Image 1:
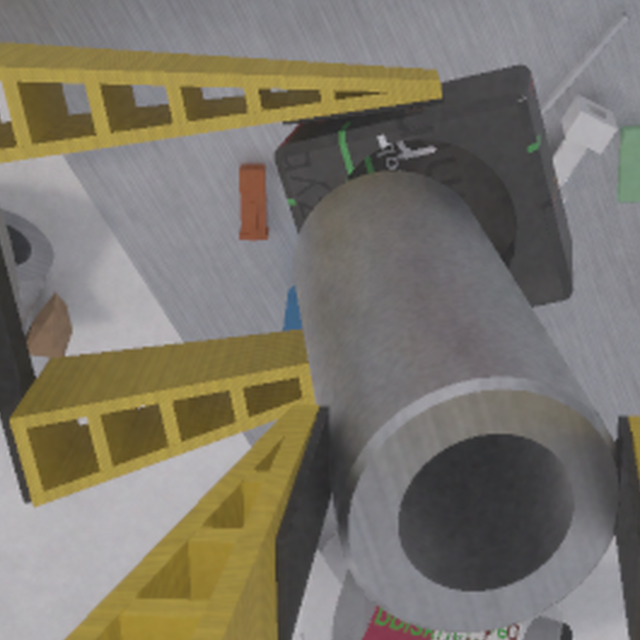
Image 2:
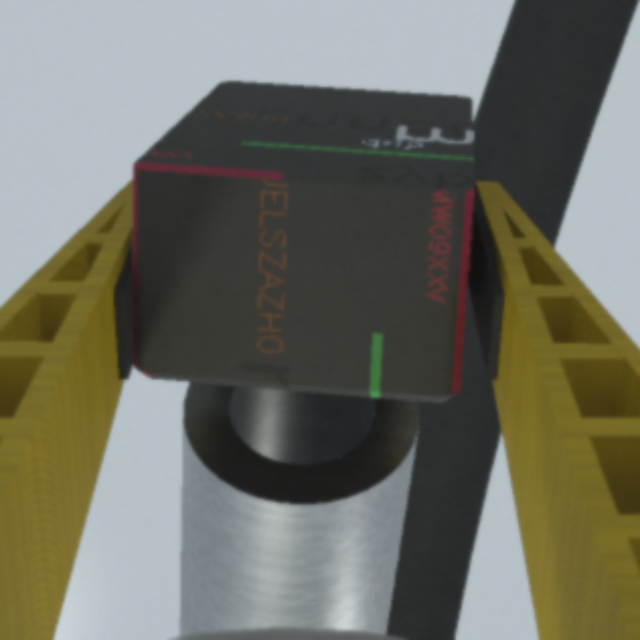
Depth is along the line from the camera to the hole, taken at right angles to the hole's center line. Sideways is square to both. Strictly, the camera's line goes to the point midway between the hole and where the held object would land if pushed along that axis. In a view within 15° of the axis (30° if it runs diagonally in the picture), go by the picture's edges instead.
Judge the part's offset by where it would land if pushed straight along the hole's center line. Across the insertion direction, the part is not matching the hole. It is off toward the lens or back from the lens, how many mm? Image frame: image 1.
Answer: Back from the lens, 4 mm.
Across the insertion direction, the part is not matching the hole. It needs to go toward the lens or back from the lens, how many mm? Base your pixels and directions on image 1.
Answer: Toward the lens, 4 mm.
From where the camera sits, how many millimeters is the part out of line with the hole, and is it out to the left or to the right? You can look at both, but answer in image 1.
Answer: 4 mm, to the left
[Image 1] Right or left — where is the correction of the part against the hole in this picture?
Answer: Right
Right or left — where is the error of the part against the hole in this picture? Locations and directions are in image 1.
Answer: Left
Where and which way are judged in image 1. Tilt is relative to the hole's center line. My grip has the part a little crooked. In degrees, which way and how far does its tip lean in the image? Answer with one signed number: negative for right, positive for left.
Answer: 15°
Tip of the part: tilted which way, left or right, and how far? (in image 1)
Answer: 15° to the left
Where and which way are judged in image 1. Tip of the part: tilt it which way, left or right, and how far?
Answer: 15° to the right
